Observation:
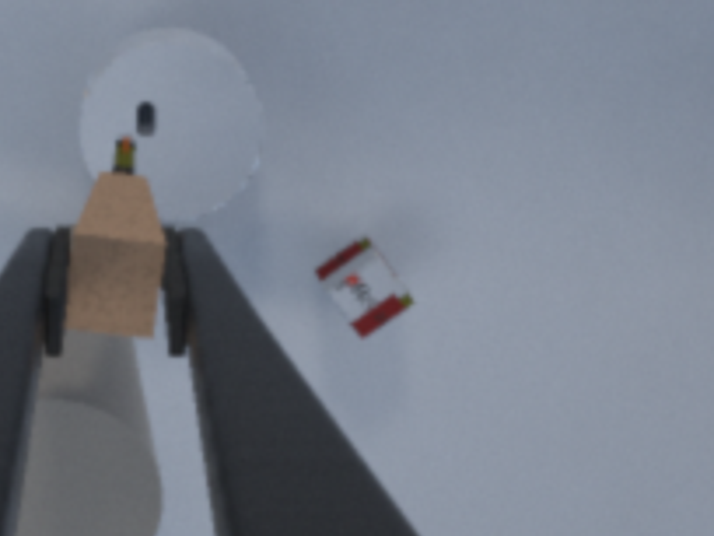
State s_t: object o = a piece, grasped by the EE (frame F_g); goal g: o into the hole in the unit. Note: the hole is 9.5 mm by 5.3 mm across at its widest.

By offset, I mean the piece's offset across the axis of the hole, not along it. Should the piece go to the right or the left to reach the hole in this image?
The right
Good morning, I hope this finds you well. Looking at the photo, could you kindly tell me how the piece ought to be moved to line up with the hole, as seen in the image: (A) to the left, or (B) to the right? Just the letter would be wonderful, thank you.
B
